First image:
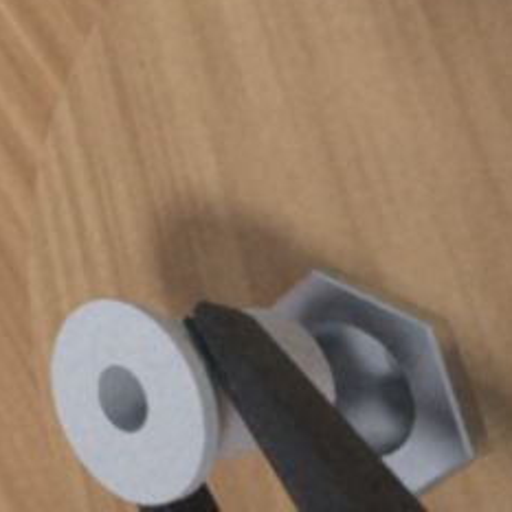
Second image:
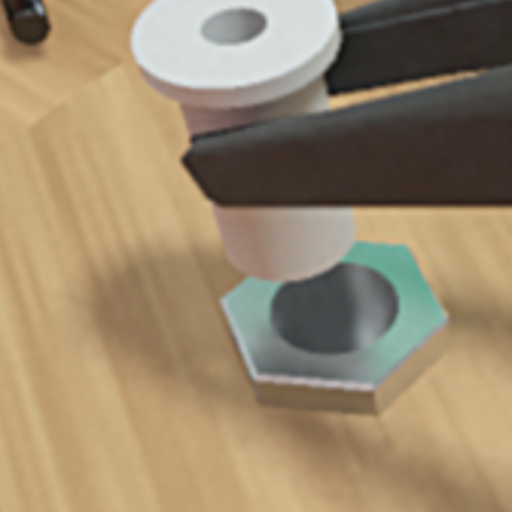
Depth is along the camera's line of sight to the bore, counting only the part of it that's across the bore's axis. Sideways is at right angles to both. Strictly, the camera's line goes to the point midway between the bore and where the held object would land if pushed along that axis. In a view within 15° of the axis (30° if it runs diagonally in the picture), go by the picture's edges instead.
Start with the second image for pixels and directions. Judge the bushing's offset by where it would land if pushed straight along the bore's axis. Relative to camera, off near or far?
Far

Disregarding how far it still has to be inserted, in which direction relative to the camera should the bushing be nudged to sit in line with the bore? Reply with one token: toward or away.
toward

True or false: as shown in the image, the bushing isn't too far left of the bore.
False

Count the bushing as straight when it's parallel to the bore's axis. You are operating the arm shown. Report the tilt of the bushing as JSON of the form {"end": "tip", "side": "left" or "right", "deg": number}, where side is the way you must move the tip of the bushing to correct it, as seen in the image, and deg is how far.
{"end": "tip", "side": "left", "deg": 3}

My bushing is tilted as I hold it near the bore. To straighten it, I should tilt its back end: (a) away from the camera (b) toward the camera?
b

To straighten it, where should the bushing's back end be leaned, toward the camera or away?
It should be leaned toward the camera.
